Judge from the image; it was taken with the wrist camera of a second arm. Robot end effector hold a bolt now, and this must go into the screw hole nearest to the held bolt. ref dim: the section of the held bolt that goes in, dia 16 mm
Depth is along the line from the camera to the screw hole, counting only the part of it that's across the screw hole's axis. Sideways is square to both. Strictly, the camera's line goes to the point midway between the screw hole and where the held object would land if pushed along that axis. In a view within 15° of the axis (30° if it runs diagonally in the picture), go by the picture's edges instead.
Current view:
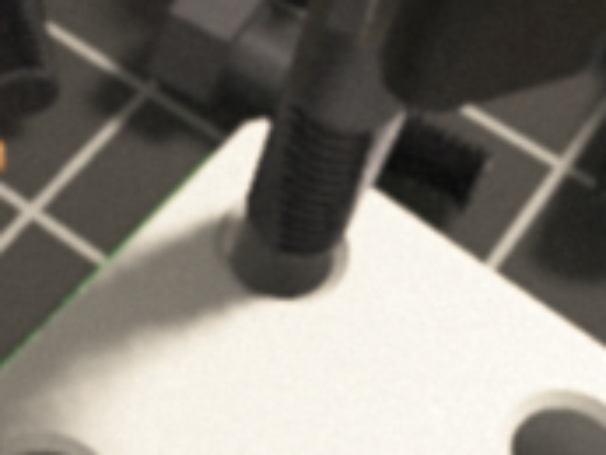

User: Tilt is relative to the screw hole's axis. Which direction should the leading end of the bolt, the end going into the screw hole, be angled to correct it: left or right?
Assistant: right
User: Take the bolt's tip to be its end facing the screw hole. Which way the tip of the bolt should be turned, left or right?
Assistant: It should be turned to the right.
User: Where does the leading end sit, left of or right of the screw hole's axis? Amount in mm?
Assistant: right, 0.5 mm
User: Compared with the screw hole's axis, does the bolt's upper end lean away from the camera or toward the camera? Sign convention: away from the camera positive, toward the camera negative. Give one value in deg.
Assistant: 1.0
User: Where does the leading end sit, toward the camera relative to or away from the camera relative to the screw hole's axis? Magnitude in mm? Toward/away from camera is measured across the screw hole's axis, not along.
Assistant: away, 1.9 mm
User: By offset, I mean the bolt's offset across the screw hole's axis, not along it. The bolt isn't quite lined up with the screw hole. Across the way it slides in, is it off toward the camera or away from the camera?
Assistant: away
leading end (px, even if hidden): (295, 215)
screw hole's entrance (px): (282, 245)
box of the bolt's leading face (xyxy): [246, 174, 344, 258]
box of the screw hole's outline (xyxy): [227, 199, 337, 294]
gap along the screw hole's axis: 6.2 mm
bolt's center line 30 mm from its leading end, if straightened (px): (336, 94)
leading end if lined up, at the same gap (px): (289, 225)
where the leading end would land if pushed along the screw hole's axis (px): (288, 236)
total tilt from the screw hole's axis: 2.0°
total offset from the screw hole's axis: 1.9 mm
